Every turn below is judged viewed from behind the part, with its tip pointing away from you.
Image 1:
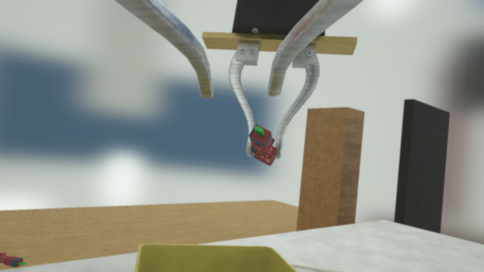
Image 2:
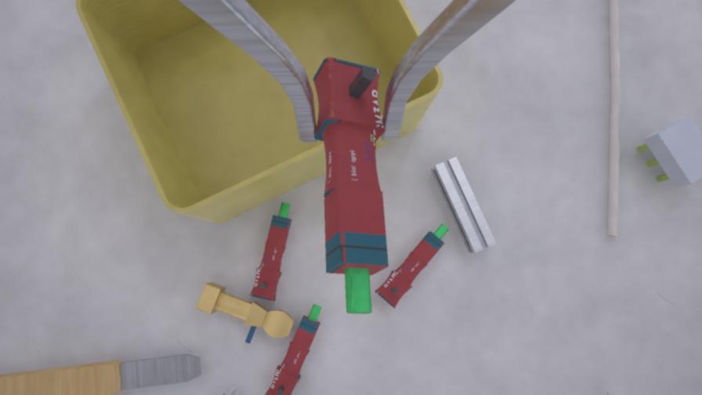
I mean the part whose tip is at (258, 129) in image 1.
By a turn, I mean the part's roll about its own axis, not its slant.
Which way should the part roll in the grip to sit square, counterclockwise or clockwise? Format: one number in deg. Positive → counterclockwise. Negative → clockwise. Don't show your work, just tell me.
-22.9
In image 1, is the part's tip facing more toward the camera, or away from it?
Toward
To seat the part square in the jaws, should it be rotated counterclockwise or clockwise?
Clockwise
